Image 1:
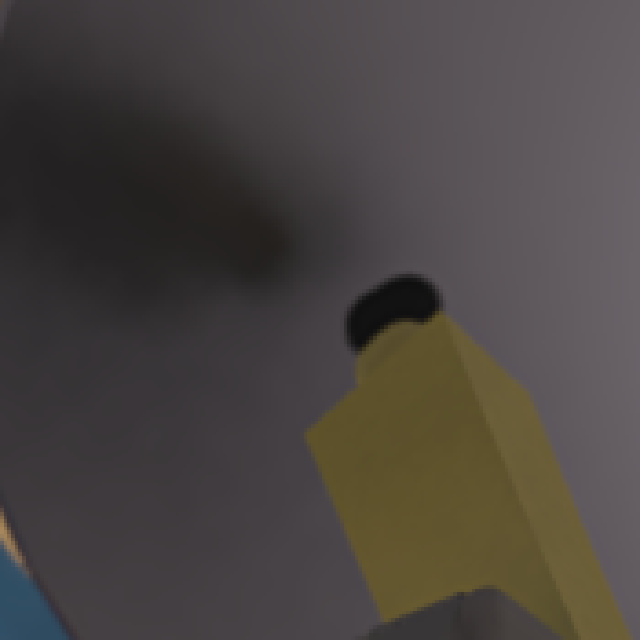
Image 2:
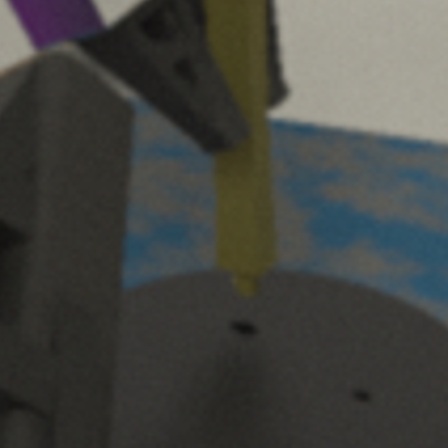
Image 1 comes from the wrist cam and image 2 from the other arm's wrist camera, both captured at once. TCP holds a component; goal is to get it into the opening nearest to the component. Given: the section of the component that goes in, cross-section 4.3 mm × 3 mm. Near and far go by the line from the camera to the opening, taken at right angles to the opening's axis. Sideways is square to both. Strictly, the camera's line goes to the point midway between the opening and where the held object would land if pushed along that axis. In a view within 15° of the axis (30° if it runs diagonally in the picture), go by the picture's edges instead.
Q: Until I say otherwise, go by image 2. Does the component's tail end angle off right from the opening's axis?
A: no
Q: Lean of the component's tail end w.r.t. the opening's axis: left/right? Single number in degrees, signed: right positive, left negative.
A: -6
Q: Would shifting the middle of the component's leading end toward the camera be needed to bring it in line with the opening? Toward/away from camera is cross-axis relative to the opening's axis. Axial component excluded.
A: yes
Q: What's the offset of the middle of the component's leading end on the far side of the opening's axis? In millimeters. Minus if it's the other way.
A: 2
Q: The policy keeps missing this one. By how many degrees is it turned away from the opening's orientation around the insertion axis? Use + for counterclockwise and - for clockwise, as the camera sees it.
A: 15°
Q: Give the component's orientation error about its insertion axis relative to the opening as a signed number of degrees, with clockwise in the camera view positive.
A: -15°
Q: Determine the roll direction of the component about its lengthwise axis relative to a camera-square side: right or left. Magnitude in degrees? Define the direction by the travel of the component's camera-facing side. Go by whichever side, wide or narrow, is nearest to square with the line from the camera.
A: Hard to tell from this view: somewhere between 84 degrees left and 8 degrees left. A closer look or another angle would help.
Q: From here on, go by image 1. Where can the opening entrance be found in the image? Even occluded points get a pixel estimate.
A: (393,318)
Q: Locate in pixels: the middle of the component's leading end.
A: (394,357)
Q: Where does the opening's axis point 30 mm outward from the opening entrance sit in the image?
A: (569,599)
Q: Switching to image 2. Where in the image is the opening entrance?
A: (244,327)
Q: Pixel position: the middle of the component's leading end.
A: (248,292)
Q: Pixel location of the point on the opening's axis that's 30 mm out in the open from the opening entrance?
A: (257,168)
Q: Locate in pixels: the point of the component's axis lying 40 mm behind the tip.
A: (238,69)
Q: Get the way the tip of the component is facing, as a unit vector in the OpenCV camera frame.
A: [0.02, 0.85, 0.52]
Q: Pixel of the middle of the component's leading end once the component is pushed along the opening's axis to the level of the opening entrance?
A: (245,323)
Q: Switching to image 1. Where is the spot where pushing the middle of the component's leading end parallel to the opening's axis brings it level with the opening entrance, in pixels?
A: (364,309)
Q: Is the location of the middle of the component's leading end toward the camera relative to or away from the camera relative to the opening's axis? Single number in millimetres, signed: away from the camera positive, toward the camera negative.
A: -1
